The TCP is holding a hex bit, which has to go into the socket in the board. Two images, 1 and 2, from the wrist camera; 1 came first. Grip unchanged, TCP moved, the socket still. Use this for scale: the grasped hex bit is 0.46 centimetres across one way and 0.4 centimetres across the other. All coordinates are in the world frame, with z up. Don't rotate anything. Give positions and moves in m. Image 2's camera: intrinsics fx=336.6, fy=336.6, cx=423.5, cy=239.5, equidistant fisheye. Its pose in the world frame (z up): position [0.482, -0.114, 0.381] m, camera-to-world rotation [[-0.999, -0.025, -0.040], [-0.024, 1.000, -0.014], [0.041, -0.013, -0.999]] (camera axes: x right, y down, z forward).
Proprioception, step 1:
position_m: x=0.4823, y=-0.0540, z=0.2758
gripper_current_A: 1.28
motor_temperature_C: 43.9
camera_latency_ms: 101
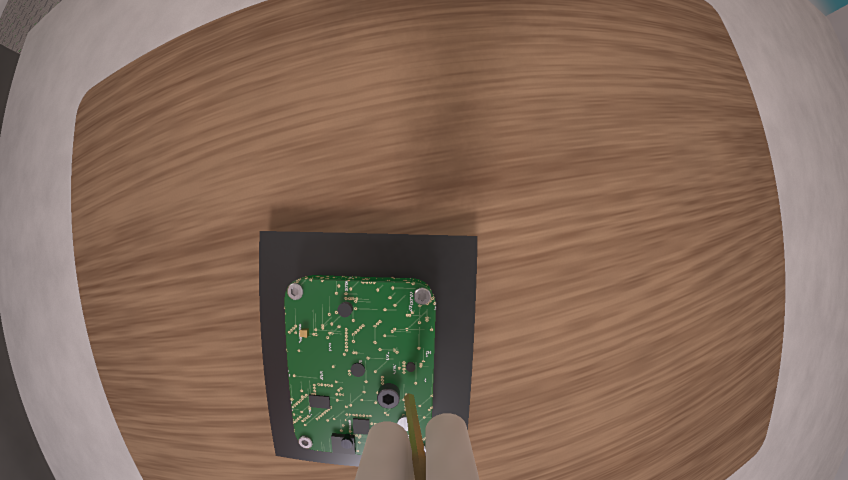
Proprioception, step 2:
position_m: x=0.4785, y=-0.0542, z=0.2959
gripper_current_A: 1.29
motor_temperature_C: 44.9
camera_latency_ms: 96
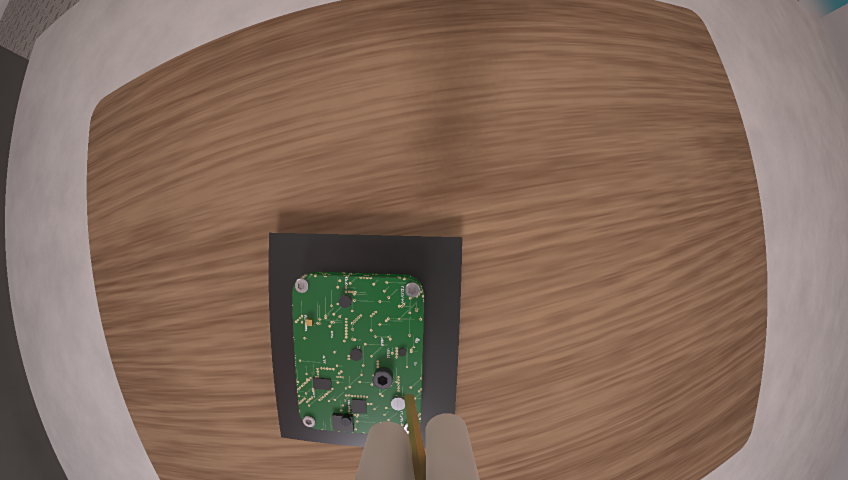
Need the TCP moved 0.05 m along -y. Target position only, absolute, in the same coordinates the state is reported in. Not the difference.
x=0.4785, y=-0.1042, z=0.2959
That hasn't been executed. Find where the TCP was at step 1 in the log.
x=0.4823, y=-0.0540, z=0.2758
